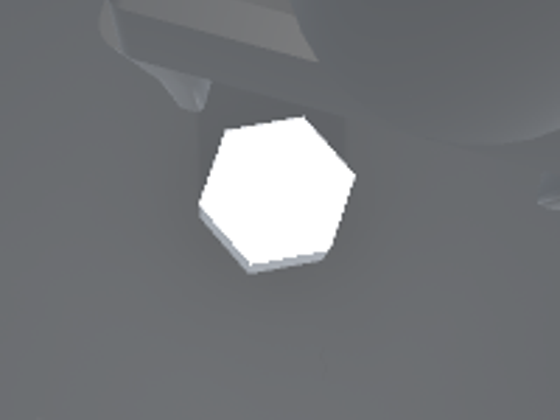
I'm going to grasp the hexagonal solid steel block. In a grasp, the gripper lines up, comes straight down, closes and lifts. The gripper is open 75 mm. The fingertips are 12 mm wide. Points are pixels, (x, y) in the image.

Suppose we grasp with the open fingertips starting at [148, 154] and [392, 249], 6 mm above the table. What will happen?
It's held firmly, and lifts cleanly.
